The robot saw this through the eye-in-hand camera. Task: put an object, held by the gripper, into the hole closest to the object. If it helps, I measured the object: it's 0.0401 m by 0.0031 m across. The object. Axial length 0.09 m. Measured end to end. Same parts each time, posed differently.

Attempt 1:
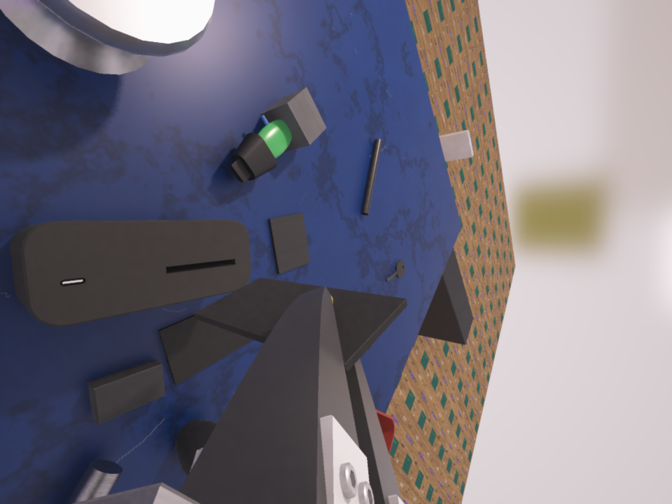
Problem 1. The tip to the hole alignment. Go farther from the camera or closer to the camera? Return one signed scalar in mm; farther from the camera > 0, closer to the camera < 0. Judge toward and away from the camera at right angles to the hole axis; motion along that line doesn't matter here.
-3.9

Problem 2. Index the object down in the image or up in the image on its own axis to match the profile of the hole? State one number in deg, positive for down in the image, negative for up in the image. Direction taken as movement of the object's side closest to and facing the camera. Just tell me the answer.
-16

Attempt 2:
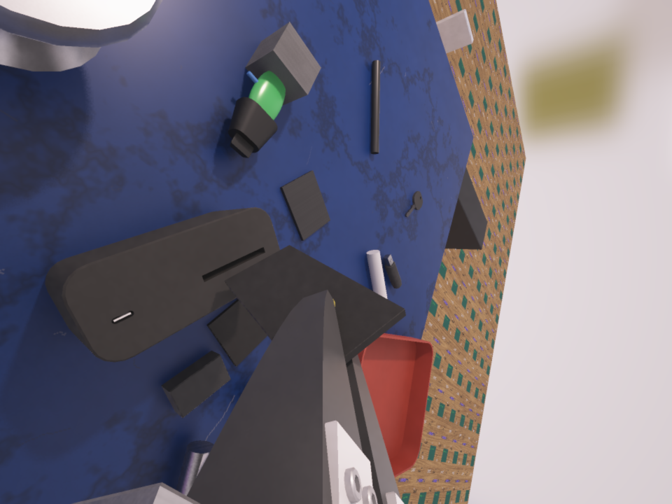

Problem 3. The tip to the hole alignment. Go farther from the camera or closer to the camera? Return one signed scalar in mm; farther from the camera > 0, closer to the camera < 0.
-6.8

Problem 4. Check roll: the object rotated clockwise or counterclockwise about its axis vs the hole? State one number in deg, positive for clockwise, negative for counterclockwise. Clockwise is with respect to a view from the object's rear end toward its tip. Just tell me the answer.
-9

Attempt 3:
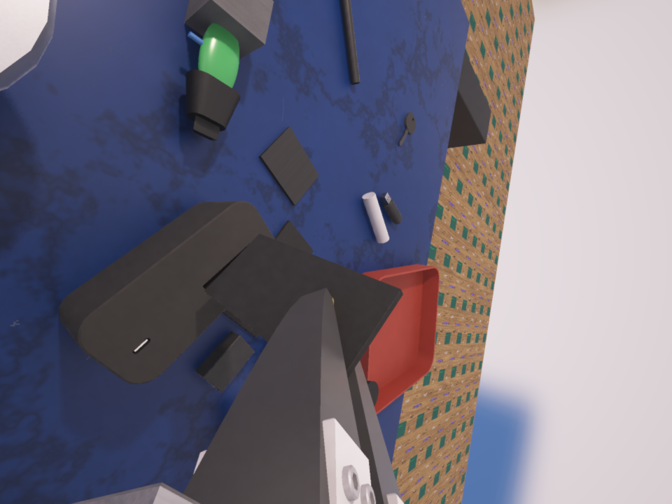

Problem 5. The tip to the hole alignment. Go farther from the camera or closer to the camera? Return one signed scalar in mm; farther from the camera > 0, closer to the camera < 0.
7.1

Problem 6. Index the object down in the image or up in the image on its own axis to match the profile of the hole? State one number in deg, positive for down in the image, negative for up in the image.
-9
